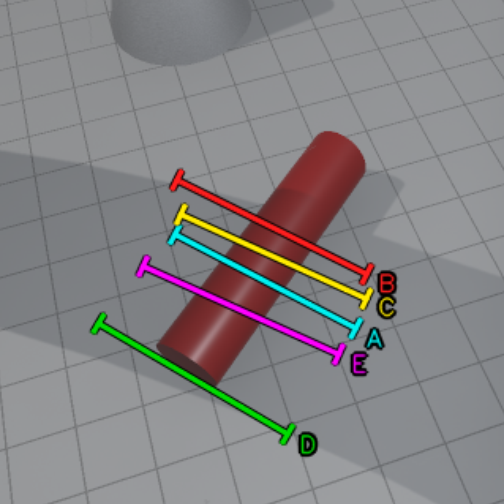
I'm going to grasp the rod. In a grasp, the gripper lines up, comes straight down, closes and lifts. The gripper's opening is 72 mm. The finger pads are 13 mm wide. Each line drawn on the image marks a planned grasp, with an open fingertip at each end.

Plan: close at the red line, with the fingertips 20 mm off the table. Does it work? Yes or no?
No
